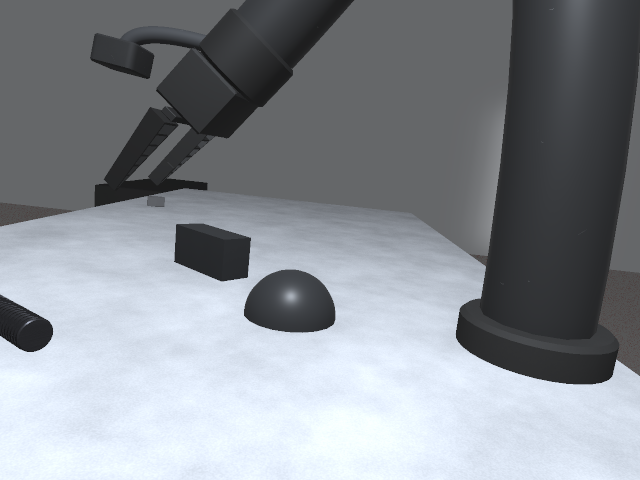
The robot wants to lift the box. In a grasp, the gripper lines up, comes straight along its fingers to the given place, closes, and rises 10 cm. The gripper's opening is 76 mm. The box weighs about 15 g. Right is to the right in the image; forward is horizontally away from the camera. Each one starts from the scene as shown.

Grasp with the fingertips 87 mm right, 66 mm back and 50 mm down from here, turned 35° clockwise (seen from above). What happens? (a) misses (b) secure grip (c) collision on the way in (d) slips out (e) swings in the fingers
b

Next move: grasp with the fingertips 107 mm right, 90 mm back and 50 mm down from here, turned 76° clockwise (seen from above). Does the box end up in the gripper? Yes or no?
No

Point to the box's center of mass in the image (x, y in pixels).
[211, 250]
